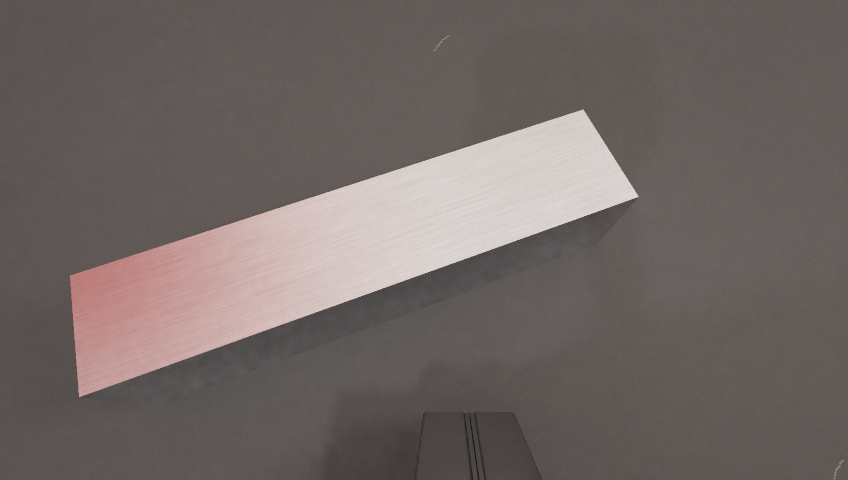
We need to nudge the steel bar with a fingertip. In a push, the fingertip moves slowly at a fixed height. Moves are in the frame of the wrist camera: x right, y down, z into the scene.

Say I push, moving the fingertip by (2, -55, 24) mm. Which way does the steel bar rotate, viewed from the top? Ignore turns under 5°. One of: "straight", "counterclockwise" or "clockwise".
counterclockwise

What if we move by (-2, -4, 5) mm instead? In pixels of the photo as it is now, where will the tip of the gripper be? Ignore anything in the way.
(457, 423)
